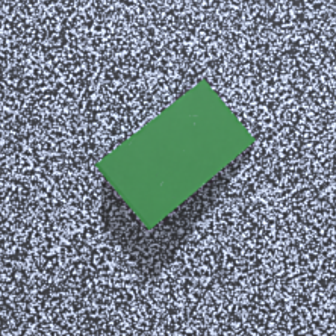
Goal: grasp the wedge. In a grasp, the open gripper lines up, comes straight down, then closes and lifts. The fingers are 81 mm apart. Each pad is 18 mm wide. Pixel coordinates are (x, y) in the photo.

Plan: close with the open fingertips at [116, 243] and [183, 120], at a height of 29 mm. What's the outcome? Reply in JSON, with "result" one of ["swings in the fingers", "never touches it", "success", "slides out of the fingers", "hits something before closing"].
{"result": "never touches it"}
